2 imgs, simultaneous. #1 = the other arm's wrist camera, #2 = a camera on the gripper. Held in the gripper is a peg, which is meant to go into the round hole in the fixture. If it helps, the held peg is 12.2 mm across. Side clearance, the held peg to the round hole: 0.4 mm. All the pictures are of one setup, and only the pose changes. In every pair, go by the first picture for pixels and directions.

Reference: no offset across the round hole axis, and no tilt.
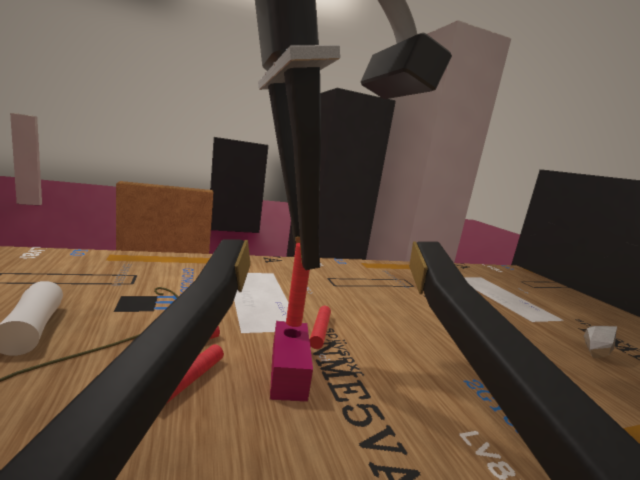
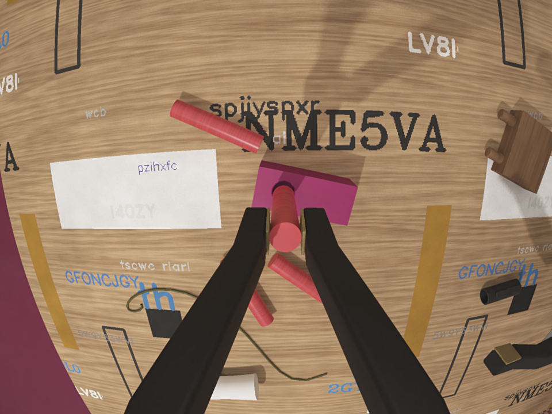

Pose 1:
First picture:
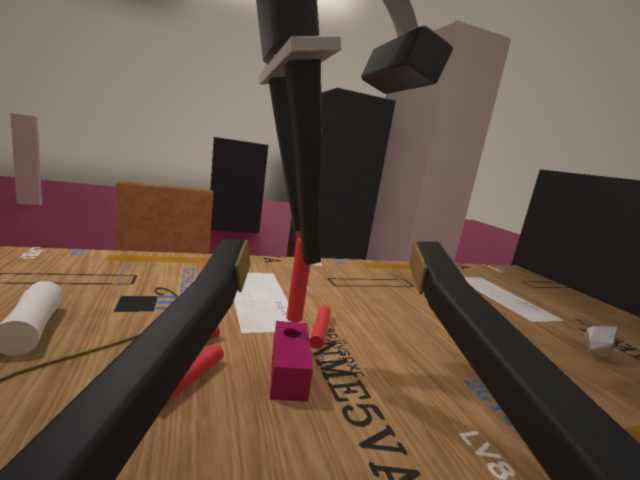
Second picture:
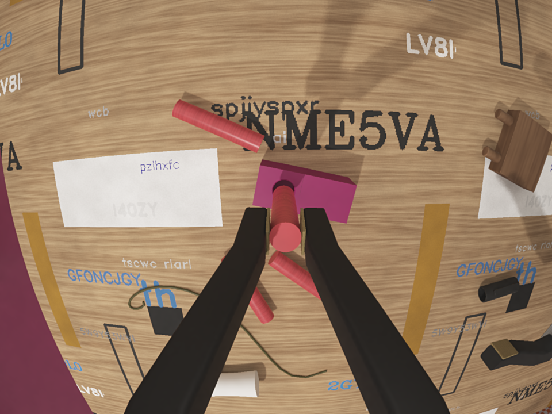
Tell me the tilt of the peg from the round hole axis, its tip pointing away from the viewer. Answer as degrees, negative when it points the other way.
0
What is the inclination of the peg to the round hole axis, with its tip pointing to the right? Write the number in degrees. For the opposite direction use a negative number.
0
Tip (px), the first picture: (294,318)
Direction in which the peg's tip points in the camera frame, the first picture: [-0.15, 0.96, 0.25]

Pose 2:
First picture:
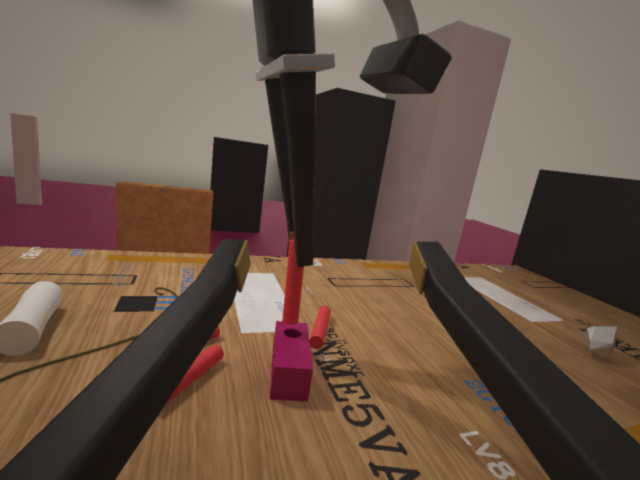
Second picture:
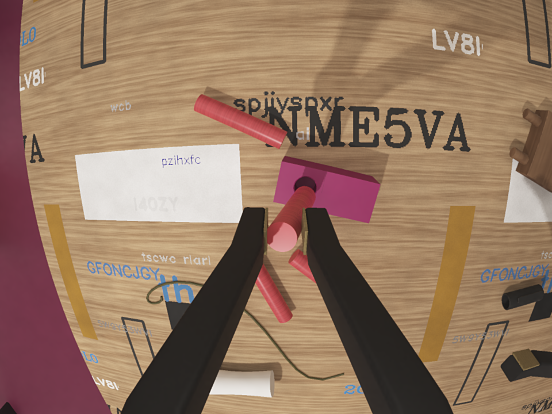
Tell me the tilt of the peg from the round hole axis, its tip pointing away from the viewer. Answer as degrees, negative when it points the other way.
-7
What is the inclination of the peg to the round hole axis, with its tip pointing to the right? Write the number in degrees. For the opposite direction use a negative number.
2
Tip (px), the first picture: (290,321)
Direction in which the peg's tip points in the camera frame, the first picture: [-0.10, 0.99, 0.12]

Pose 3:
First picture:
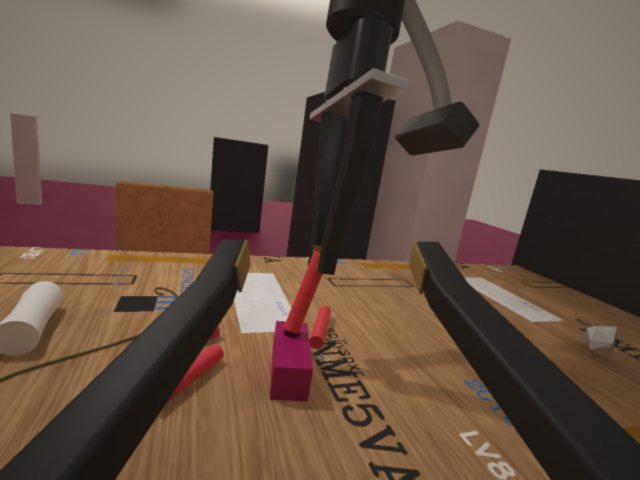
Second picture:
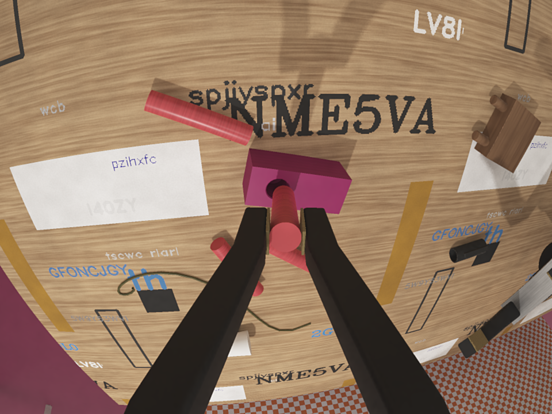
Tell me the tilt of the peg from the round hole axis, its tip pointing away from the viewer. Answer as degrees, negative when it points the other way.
-14
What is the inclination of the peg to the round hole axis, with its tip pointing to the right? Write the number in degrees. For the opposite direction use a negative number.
-14
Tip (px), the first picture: (291,329)
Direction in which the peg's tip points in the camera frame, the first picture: [-0.38, 0.93, -0.01]

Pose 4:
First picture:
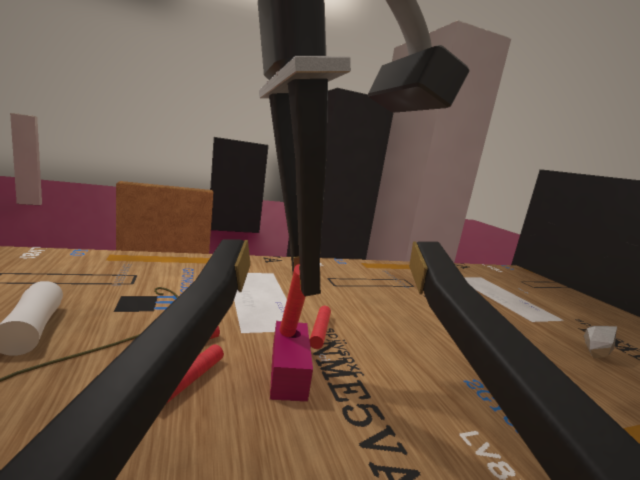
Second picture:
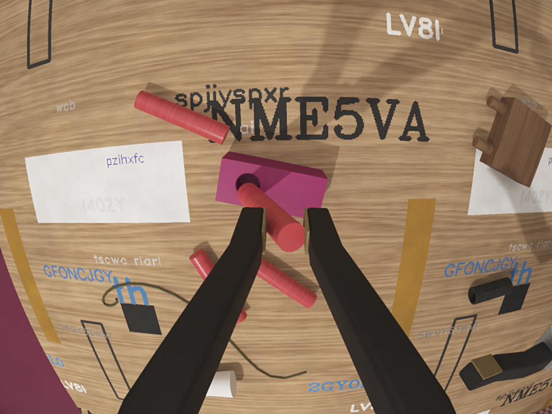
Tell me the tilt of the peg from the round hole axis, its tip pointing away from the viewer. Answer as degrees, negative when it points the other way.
21
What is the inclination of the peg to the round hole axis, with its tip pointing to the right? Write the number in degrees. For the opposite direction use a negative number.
-5
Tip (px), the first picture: (287,330)
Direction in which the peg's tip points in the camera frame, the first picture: [-0.23, 0.79, 0.57]
